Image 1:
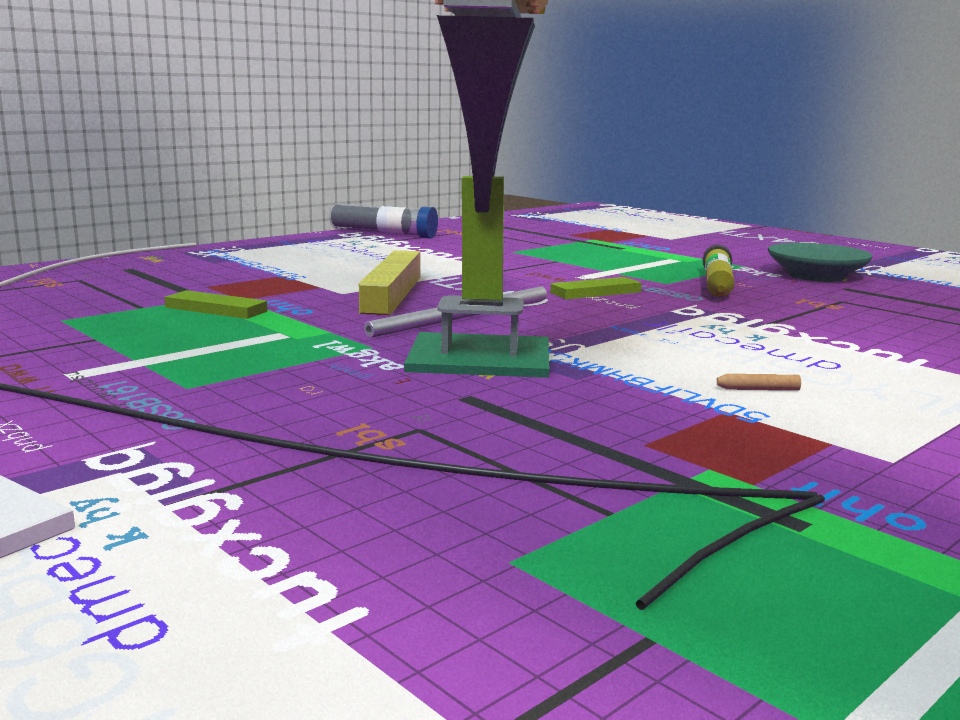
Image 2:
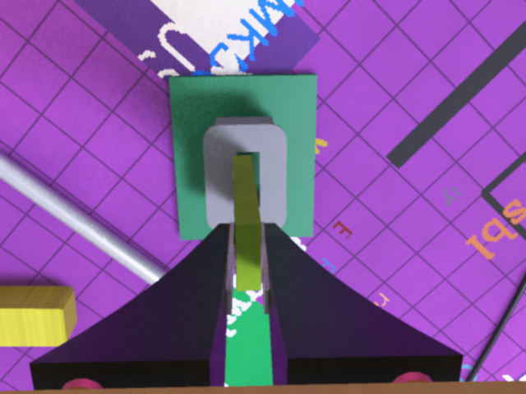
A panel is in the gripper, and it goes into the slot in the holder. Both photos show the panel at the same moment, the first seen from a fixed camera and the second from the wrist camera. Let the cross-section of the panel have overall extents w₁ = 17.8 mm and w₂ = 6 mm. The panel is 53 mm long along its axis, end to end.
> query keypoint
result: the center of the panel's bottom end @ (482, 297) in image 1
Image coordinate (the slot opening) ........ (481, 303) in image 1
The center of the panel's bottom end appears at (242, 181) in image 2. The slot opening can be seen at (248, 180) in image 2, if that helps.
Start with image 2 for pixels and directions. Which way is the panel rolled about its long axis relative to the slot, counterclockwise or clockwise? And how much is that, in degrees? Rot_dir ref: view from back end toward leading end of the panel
clockwise, 1°
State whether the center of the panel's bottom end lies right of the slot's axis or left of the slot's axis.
left
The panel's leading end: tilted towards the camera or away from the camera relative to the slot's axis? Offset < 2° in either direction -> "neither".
neither
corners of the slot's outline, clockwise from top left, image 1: (460, 301), (503, 302), (502, 306), (458, 304)
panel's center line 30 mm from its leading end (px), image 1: (482, 230)
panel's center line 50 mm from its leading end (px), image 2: (247, 252)
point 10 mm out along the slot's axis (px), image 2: (249, 190)
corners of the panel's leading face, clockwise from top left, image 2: (232, 155), (251, 154), (251, 206), (233, 206)
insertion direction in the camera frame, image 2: [-0.04, -0.35, 0.93]
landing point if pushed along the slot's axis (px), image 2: (242, 179)
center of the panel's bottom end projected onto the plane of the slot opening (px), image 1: (482, 302)
